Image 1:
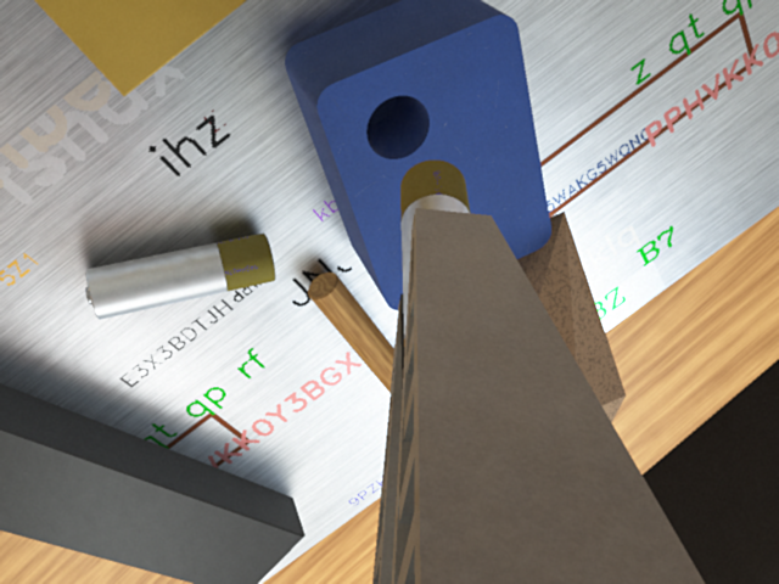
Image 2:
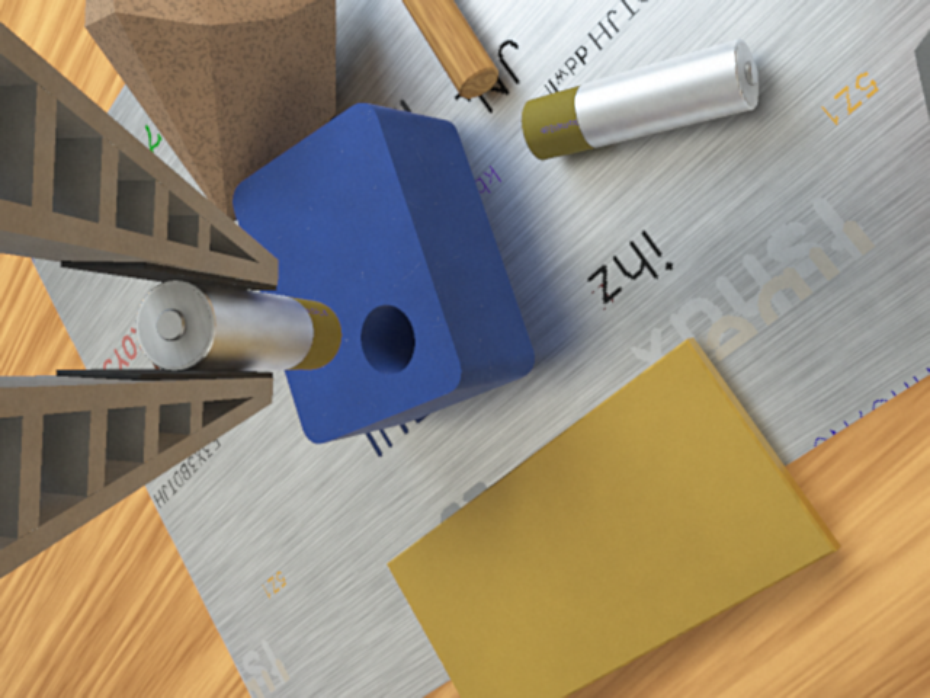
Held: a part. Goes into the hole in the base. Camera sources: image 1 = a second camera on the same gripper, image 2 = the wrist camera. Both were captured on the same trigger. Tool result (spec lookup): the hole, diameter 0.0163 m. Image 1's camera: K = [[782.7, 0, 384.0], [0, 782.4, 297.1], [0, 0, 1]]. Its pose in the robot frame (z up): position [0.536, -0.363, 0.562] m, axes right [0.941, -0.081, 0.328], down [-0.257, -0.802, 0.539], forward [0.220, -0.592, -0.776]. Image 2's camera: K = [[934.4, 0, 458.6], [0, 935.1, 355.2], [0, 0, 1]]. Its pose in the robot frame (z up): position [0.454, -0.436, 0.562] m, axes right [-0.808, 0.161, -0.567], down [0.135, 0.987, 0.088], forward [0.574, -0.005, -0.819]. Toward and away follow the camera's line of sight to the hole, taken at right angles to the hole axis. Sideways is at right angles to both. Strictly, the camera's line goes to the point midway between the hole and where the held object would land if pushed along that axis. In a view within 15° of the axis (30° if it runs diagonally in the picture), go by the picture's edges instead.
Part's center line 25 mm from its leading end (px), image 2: [252, 331]
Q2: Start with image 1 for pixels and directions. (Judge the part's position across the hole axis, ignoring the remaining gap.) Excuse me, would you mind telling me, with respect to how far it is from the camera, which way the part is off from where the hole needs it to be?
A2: Too far from the camera
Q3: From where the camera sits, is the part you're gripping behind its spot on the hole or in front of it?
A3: Behind
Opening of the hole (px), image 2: [387, 339]
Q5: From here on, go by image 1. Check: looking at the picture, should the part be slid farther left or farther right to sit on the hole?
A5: Farther right
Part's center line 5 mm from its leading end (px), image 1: [434, 200]
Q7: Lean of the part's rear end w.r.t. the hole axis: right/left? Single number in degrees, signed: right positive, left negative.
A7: -18
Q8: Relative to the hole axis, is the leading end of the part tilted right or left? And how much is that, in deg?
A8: 18 degrees right
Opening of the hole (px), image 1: [398, 128]
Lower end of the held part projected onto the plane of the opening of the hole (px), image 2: [392, 327]
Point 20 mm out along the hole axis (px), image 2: [328, 346]
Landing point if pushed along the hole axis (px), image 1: [391, 140]
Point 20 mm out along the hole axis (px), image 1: [429, 161]
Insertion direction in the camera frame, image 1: [-0.33, -0.54, 0.78]
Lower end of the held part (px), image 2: [310, 335]
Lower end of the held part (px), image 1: [433, 187]
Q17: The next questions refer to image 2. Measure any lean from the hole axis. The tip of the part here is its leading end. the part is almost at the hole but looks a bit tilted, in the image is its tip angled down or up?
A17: its tip is angled down.
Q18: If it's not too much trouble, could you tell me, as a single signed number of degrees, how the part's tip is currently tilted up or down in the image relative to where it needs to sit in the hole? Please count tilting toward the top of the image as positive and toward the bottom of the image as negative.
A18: -4°
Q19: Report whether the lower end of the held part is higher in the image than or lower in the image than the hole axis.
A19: Higher
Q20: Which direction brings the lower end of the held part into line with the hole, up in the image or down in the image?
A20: Down
